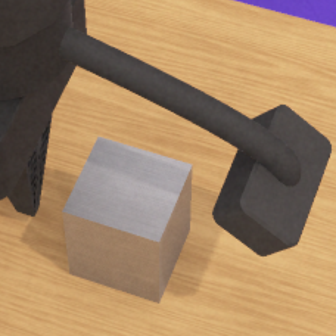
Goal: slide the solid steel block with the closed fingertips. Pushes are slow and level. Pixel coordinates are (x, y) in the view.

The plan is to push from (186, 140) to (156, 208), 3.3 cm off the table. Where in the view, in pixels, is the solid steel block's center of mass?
(129, 221)

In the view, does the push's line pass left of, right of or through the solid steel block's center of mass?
Right of it

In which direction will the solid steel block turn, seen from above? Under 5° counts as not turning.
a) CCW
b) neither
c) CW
c
